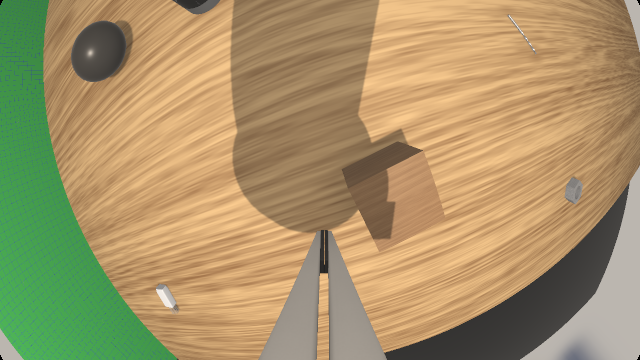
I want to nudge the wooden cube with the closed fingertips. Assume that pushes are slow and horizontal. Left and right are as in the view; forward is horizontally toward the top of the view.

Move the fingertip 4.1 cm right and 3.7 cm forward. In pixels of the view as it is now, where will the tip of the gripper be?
(387, 186)

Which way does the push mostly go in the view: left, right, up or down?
right

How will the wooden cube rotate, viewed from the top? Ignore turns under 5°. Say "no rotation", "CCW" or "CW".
CW

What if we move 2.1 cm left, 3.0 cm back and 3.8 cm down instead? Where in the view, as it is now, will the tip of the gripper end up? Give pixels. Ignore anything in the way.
(301, 244)

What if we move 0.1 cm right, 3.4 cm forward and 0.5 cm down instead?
(326, 187)

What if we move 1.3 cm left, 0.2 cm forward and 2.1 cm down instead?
(308, 220)
